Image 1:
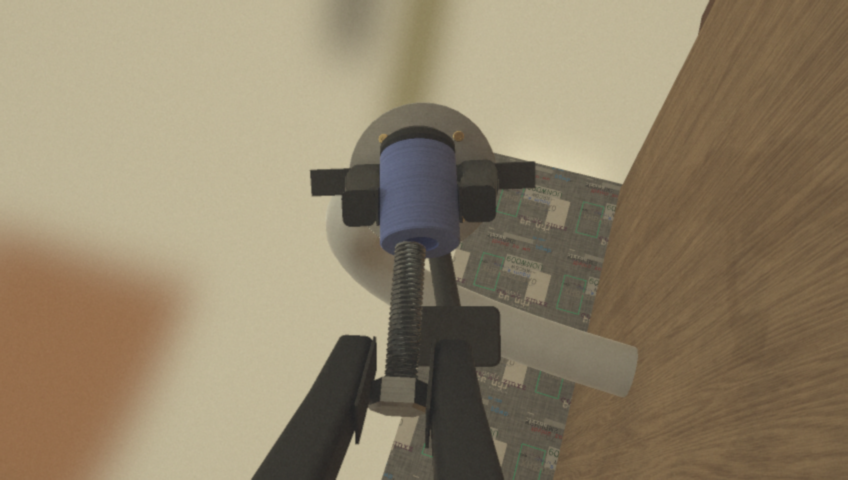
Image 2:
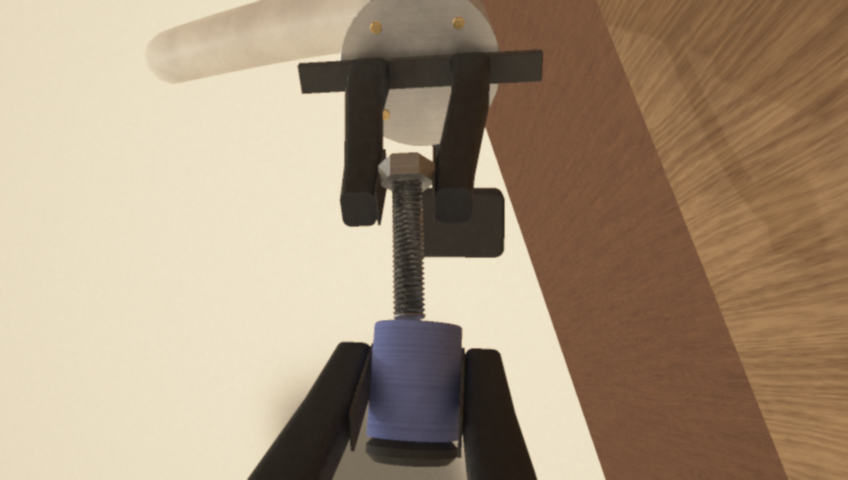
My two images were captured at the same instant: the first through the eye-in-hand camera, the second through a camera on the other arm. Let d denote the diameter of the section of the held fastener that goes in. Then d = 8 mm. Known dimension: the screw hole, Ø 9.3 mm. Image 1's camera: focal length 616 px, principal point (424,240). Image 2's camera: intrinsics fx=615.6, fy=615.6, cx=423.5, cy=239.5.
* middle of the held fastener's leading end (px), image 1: (410,247)
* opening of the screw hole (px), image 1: (420,244)
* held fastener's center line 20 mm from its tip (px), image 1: (405,323)
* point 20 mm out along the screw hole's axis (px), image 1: (422,320)
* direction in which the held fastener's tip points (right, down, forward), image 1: [0.06, -0.89, 0.45]
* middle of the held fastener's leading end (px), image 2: (409,318)
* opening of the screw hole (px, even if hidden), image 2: (418,324)
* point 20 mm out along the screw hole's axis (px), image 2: (423,241)
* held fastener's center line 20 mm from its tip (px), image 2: (407,237)
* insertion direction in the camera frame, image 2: [-0.05, 0.97, -0.24]
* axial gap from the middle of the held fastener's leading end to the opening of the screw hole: 2 mm
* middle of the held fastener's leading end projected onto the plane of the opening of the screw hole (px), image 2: (408,325)
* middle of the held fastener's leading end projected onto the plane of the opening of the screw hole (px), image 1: (410,241)
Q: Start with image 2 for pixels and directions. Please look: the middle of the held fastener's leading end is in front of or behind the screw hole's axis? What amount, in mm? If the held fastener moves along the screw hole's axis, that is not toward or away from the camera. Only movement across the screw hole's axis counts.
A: 2 mm behind
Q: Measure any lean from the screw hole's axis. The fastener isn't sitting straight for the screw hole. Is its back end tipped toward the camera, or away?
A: Away
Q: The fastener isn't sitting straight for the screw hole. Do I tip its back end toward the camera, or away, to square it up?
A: Toward
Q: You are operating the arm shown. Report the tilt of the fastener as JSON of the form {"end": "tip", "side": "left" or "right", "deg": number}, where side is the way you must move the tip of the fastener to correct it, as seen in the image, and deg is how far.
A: {"end": "tip", "side": "left", "deg": 4}
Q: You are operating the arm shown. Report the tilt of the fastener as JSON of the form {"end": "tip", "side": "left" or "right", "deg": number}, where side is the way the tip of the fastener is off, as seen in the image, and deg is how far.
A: {"end": "tip", "side": "right", "deg": 4}
